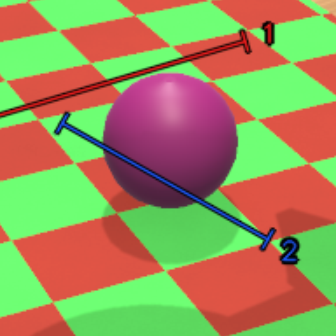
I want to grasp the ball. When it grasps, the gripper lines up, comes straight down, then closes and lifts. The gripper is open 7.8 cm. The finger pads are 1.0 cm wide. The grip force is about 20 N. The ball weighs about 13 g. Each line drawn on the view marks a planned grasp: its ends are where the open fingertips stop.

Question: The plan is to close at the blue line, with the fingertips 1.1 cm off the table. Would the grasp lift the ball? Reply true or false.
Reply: true
